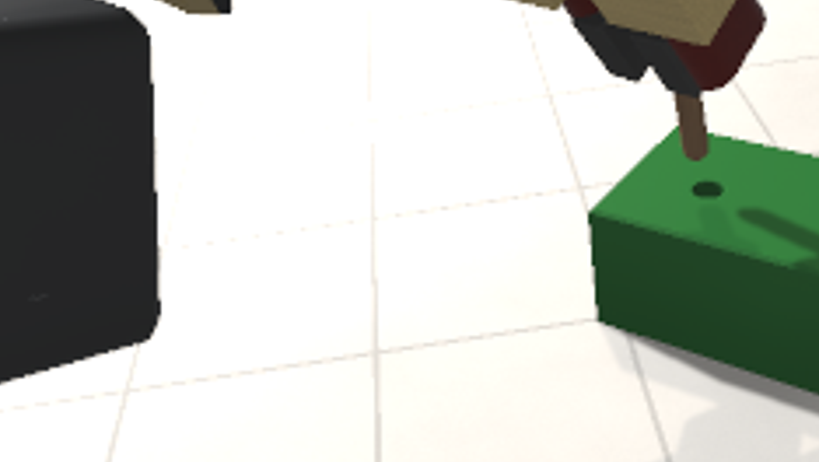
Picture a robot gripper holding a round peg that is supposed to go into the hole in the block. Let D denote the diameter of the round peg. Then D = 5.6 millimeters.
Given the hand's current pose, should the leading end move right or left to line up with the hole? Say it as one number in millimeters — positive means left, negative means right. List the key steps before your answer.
Leading end at (697, 157), hole at (708, 189)
Gap along the axis ≈ 9.3 mm
Pushed straight in, it lands at (698, 195)
Its miss has a component of 10.0 px left
Scale that way ≈ 4.75 px/mm
Offset = 10.0 / 4.75 = 2.1 mm
Final answer: -2.1
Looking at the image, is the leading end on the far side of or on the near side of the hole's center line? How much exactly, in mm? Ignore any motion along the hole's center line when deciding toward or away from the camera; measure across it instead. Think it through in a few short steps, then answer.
Leading end at (697, 157), hole at (708, 189)
Gap along the axis ≈ 9.3 mm
Pushed straight in, it lands at (698, 195)
Its miss has a component of 5.6 px to the near side
Scale that way ≈ 2.52 px/mm
Offset = 5.6 / 2.52 = 2.2 mm
Final answer: Near side, 2.2 mm
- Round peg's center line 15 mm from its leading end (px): (688, 100)
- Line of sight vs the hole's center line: 58°
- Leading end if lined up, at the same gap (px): (707, 152)
